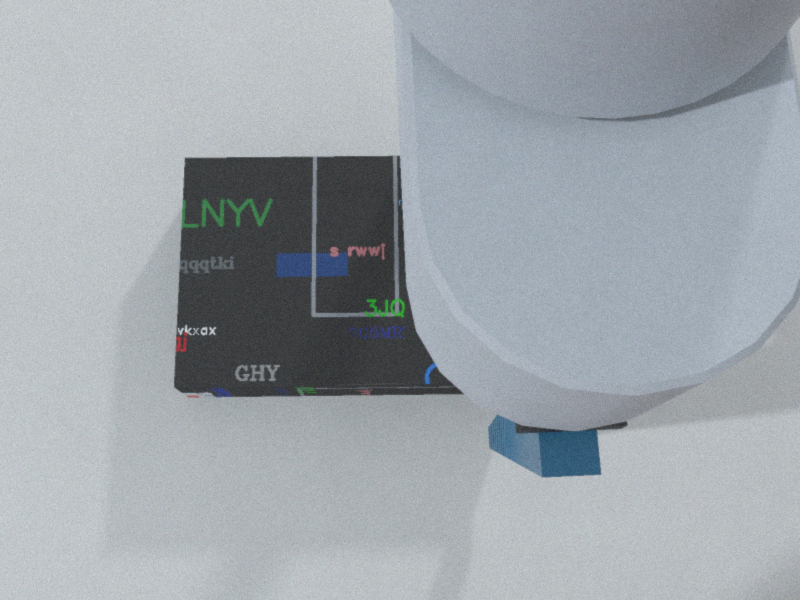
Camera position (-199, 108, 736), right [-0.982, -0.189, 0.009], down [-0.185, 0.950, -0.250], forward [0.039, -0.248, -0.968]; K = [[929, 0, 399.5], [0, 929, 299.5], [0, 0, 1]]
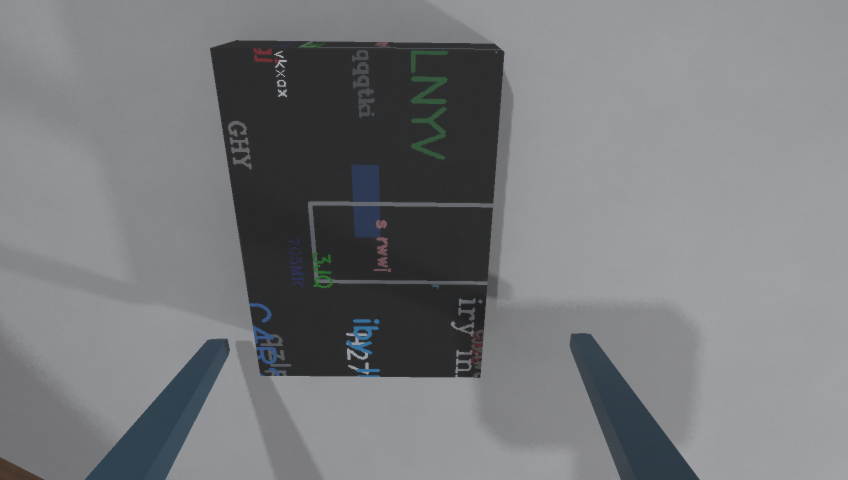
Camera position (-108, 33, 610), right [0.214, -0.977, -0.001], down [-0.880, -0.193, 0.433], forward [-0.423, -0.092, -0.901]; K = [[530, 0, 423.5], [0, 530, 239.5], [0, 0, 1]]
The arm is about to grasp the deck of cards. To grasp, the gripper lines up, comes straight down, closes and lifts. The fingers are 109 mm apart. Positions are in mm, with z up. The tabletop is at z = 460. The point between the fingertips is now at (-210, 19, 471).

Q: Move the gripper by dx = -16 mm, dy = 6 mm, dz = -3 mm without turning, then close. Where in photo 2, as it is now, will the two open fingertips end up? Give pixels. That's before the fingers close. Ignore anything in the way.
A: (212, 374) and (536, 369)

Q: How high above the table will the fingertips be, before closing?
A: 9 mm

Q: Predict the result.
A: The fingers miss it, and close on air.

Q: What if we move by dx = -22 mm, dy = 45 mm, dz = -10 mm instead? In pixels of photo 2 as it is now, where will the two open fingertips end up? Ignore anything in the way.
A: (103, 353) and (417, 348)

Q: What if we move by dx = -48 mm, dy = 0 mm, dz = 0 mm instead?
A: (221, 450) and (525, 446)

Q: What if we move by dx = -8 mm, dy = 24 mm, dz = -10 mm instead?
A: (165, 331) and (487, 326)

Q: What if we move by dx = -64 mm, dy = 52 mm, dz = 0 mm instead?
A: (74, 459) and (375, 455)
